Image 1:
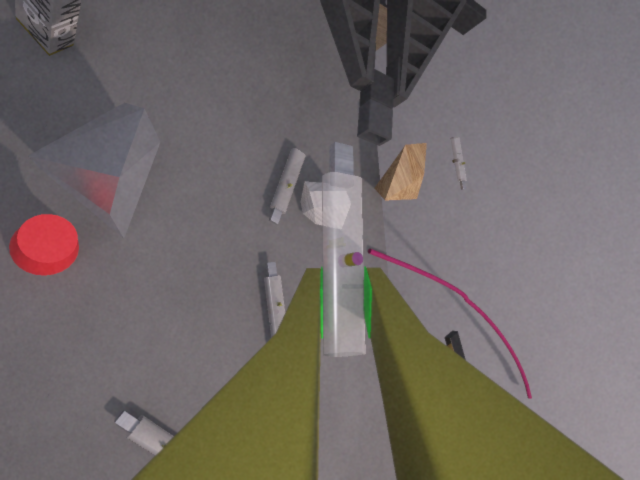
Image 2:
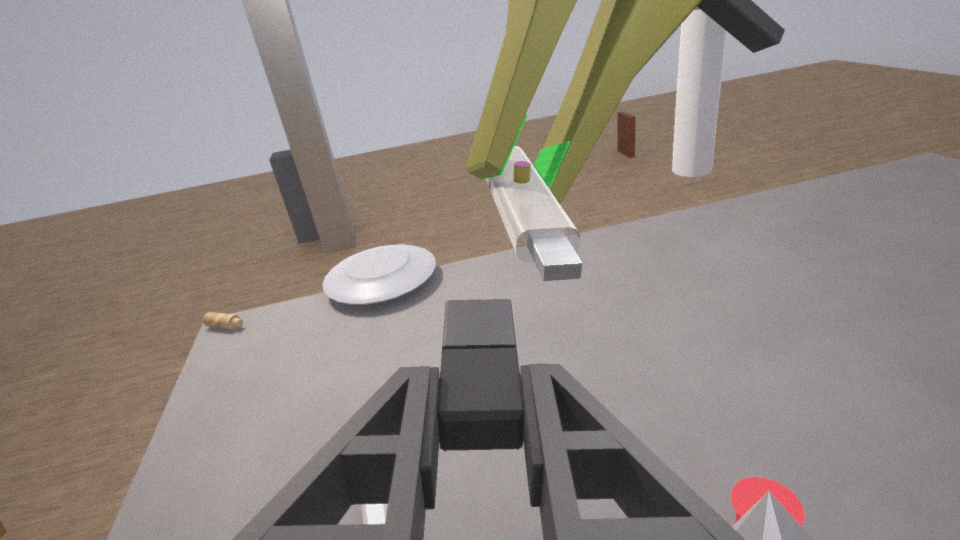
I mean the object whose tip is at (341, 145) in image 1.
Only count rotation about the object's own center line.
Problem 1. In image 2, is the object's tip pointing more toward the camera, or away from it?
Toward
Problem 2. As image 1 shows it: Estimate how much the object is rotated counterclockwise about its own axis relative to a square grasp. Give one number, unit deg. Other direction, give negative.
-31
